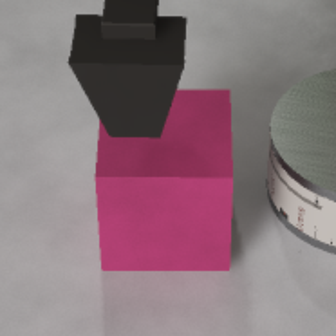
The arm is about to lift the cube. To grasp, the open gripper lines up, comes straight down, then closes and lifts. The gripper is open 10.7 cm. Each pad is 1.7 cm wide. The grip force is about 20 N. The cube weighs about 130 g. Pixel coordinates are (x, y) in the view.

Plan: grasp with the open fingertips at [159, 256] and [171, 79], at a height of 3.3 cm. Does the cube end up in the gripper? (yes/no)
yes
